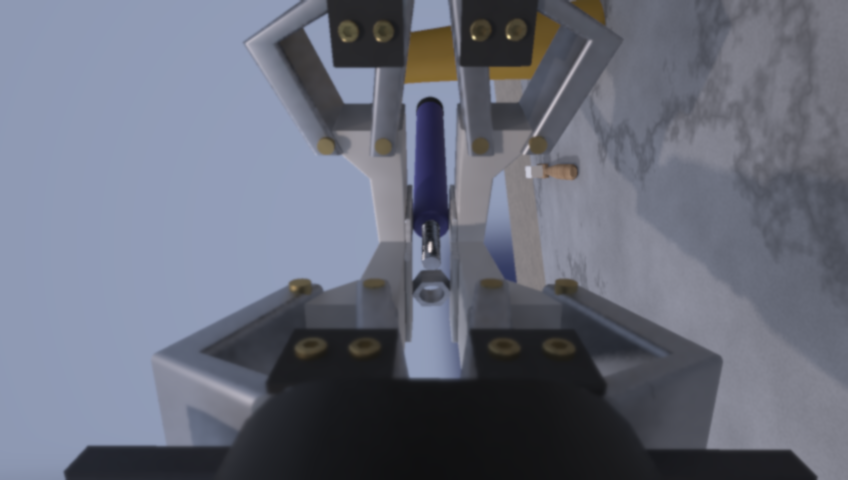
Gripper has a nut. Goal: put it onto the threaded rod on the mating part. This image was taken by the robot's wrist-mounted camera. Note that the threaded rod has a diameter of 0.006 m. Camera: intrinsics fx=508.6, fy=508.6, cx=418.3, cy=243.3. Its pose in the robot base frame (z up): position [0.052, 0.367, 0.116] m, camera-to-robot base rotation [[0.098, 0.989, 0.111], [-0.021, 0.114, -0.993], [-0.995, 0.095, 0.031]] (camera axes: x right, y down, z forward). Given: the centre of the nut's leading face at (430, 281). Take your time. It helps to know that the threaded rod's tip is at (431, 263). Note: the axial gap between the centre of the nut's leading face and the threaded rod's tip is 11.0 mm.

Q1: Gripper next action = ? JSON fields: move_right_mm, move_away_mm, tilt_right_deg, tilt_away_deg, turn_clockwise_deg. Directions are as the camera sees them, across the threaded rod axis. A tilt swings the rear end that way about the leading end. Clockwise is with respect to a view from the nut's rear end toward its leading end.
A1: {"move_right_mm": 0.2, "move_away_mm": 3.3, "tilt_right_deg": -3, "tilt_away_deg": -1, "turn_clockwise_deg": 0}

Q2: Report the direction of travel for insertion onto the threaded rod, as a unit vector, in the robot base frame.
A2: [-0.55, -0.83, -0.05]

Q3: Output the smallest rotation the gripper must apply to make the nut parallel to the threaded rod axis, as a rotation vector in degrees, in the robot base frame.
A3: [3, -2, 1]

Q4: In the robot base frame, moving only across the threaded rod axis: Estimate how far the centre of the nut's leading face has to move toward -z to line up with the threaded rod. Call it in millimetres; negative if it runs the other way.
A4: -0.1

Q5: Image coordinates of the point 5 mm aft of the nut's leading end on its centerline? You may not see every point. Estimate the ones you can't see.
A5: (431, 294)

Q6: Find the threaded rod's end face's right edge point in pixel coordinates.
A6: (440, 263)

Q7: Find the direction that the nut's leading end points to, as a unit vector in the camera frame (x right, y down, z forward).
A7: [-0.04, -0.66, 0.75]

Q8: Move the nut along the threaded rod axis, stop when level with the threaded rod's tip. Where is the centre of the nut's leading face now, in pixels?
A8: (430, 255)

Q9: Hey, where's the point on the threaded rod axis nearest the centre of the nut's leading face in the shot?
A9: (431, 289)
